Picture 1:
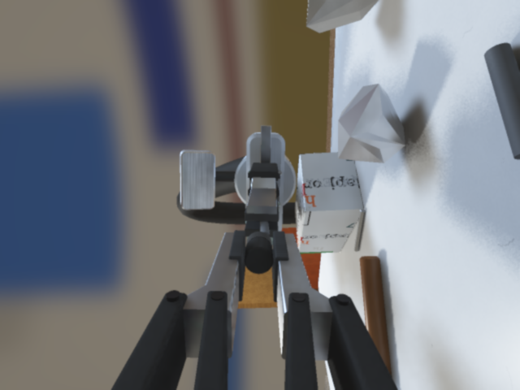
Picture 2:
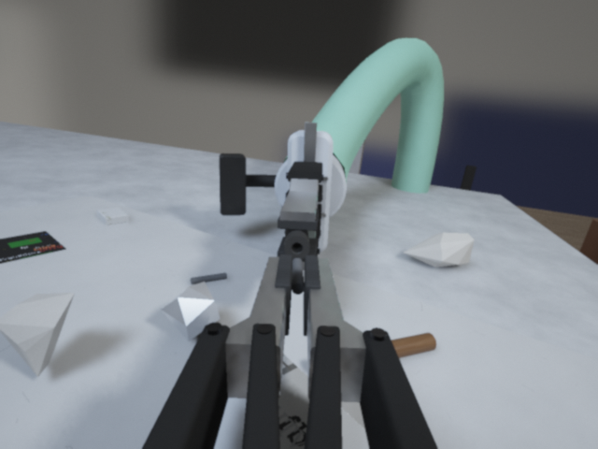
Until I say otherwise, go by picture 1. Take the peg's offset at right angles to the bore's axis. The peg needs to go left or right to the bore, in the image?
Left

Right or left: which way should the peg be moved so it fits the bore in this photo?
left
